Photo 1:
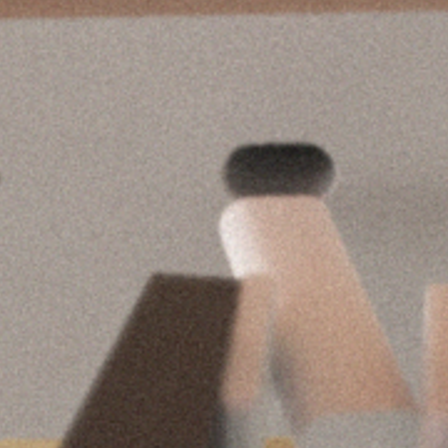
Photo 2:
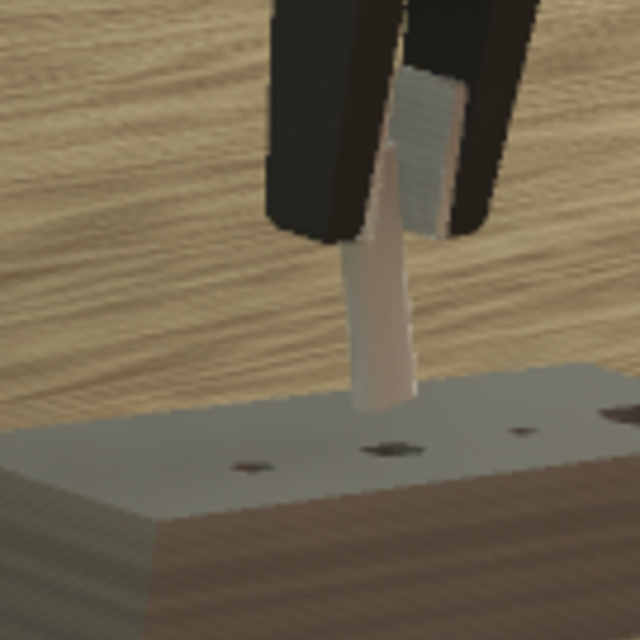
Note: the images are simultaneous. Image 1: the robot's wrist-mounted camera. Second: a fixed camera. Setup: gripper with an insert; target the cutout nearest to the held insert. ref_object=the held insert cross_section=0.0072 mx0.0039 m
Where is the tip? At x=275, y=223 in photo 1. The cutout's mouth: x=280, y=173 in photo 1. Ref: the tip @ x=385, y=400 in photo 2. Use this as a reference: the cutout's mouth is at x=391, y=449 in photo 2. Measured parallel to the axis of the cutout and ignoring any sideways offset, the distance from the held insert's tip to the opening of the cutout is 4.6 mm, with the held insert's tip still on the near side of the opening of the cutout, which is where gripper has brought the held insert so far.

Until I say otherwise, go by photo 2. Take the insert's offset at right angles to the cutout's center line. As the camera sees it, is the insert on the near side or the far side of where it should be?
the far side
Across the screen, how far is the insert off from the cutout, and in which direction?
1.2 mm to the left
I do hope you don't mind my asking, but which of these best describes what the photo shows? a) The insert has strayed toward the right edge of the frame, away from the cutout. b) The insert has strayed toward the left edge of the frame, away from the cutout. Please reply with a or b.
b
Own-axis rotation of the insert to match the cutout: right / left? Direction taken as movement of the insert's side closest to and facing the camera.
Right
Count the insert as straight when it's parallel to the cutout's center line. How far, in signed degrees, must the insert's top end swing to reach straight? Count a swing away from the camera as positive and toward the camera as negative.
+8°
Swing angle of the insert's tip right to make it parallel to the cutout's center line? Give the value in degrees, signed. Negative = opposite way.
-12
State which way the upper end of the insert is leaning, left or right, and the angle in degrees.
Left, 12 degrees
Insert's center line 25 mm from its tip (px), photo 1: x=358, y=432
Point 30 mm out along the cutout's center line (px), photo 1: x=245, y=381
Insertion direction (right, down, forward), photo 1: [0.04, -0.32, 0.95]
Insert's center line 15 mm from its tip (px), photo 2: x=372, y=256
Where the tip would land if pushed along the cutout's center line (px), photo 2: x=379, y=444
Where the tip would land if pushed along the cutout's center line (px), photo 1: x=279, y=197
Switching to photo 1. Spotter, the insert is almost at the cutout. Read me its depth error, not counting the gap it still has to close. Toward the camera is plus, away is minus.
-1.7 mm
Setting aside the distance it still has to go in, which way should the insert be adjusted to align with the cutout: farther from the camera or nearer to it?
Nearer
